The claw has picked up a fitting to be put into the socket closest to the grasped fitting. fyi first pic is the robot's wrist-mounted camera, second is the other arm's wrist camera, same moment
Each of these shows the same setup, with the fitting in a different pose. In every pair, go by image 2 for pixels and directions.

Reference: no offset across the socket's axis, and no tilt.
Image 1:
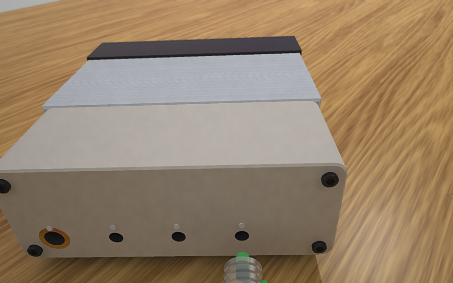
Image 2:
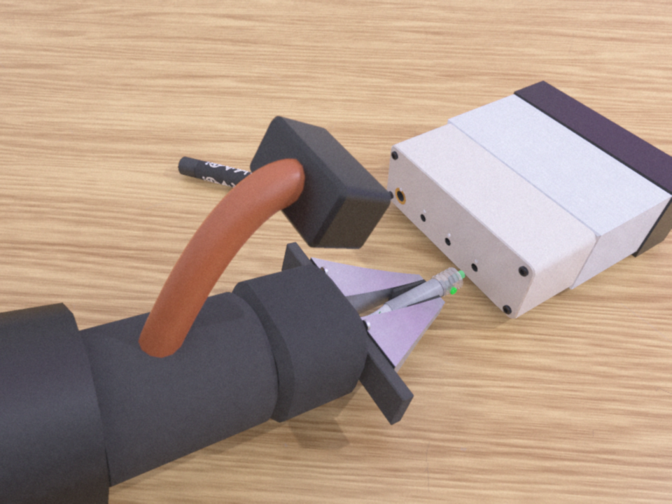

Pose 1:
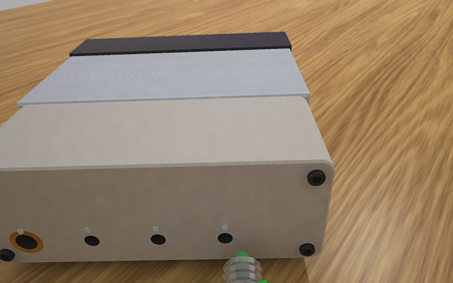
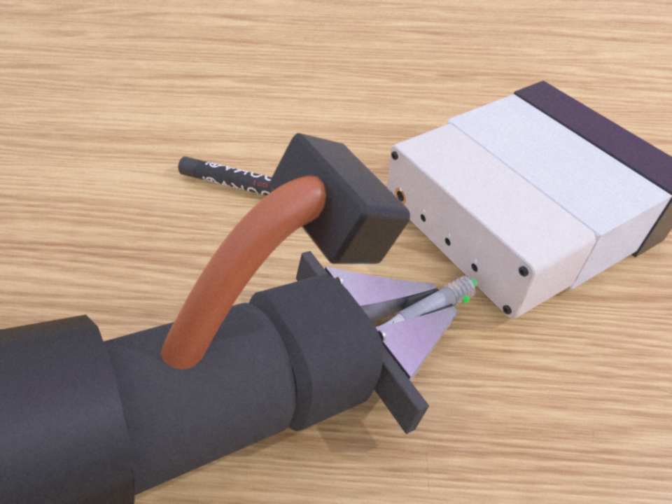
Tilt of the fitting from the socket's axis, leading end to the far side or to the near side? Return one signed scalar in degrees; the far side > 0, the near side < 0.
-1

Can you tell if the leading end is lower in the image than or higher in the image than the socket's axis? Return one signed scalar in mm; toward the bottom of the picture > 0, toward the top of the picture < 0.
6.9

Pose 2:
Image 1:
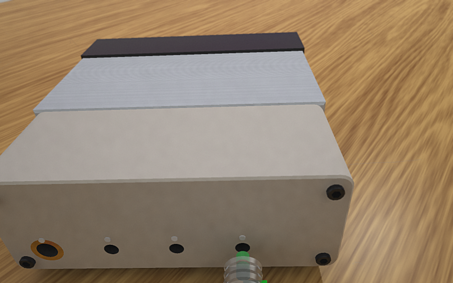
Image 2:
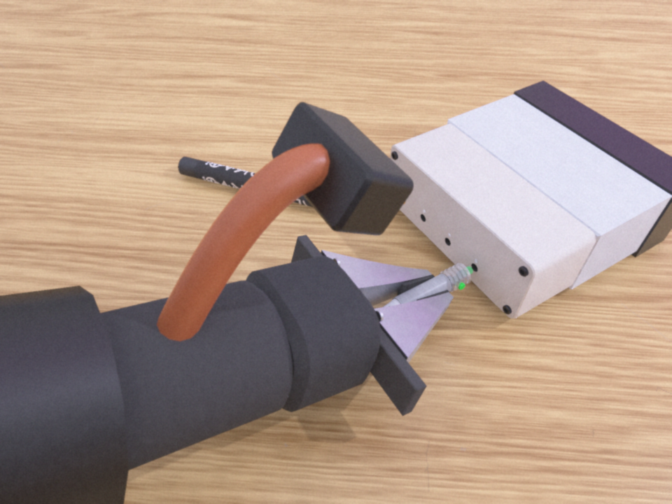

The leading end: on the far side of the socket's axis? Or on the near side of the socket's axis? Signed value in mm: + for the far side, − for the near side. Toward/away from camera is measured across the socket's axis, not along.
0.0

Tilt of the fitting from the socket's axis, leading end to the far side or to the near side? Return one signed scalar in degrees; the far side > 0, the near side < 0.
0

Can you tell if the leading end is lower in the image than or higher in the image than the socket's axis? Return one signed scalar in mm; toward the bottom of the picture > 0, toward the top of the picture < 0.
0.0
